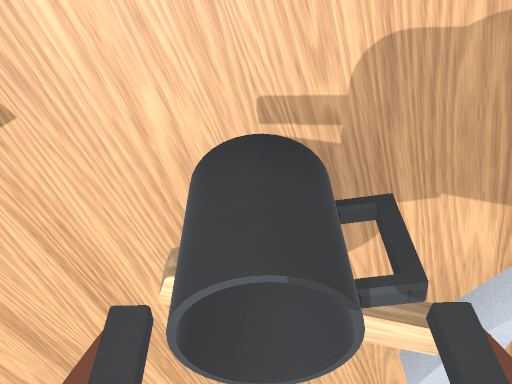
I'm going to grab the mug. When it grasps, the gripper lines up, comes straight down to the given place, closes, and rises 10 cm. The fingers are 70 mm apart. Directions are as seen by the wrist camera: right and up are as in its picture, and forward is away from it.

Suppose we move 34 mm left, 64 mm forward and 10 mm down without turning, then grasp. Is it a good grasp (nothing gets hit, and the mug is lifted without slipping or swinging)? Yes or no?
Yes

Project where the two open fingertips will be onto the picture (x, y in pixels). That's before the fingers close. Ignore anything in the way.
(105, 294) and (280, 292)

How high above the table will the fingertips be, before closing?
73 mm

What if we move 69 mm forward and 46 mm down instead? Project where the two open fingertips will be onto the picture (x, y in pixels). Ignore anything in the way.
(192, 378) and (361, 376)

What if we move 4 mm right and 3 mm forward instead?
(170, 309) and (437, 306)

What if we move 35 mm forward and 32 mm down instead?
(177, 378) and (386, 376)

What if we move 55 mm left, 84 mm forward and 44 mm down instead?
(75, 359) and (231, 357)

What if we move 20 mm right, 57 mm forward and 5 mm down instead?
(240, 285) and (421, 284)

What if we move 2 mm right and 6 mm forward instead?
(165, 306) and (426, 303)
